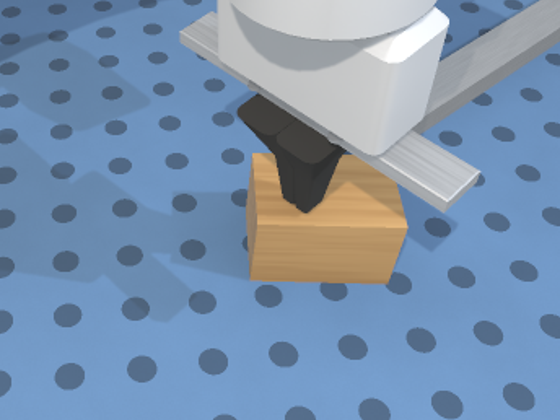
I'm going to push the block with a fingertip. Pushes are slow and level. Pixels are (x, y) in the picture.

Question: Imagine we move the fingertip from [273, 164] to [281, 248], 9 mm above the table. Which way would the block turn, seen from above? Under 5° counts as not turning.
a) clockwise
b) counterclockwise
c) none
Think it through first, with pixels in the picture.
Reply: In the picture, it goes mostly down.
The center of mass is at [319, 218]. Projected to the push's height, it's at [316, 232].
The push's line passes left of the center of mass.
Pushing down, left of the center of mass, turns it counterclockwise.
Answer: b
